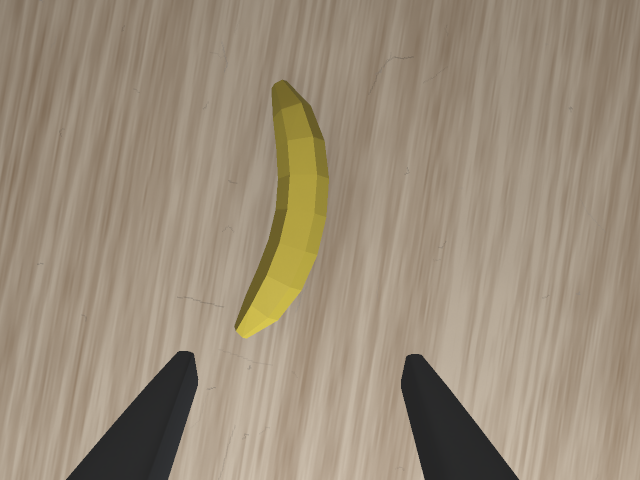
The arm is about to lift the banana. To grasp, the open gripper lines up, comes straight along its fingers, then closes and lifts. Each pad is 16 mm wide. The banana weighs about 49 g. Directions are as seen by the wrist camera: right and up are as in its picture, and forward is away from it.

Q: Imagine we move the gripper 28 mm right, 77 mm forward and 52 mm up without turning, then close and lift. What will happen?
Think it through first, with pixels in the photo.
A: Open fingertips: (299, 214) and (424, 218)
Their height above the table: 17 mm
Way in: a finger hits the banana at (294, 235).
Answer: A finger hits the banana on the way in.

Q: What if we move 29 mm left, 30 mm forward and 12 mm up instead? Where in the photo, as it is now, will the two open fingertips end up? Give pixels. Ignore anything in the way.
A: (147, 311) and (313, 313)

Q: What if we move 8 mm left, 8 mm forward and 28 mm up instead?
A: (180, 274) and (374, 278)

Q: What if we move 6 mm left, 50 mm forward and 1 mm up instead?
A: (219, 327) and (365, 329)

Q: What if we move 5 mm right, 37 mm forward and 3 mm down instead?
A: (238, 345) and (396, 347)
